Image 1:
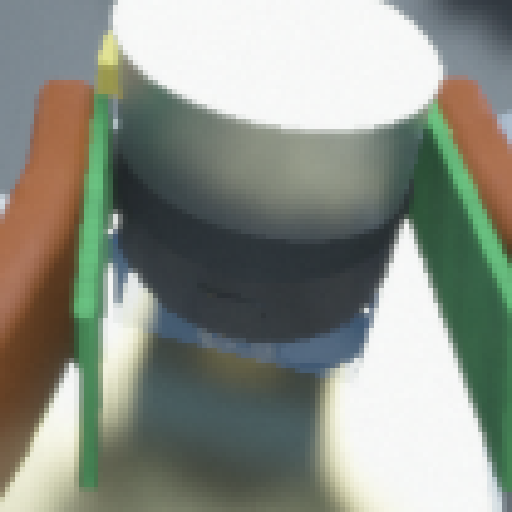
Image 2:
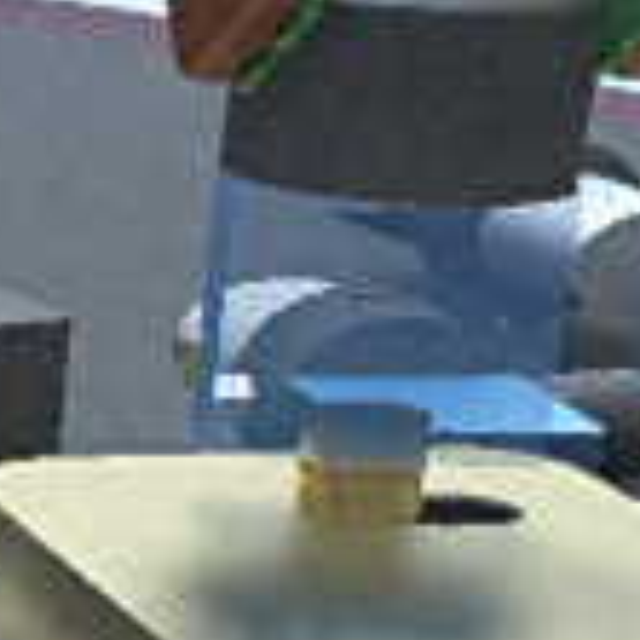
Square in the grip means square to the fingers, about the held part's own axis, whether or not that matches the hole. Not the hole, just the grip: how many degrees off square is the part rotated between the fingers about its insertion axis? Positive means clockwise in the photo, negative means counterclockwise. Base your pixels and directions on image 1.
14°
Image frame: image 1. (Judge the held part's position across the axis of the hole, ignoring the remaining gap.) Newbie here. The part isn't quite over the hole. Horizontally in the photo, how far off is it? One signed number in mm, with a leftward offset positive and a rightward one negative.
+8.9 mm
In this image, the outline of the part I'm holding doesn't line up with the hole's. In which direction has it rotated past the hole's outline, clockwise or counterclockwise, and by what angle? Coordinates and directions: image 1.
Clockwise, 14°.
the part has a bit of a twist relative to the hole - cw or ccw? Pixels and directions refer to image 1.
cw
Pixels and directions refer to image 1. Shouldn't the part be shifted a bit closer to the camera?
No
